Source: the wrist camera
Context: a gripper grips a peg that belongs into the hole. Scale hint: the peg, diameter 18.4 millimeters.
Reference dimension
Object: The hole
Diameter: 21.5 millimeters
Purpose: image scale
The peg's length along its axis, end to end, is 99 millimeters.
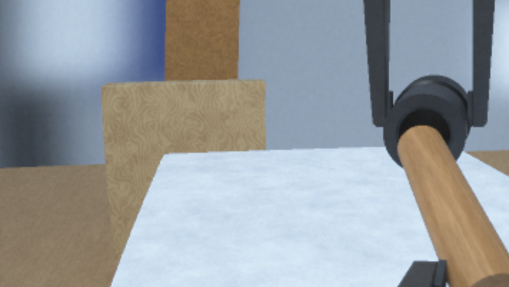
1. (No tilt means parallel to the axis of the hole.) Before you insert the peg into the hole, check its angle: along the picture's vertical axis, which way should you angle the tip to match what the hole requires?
Down
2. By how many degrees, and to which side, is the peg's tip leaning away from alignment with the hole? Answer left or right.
16 degrees, left
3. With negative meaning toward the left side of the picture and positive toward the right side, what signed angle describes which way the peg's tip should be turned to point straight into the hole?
+16°
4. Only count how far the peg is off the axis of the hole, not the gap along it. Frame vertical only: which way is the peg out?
Toward the bottom
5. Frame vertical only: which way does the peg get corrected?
Toward the top
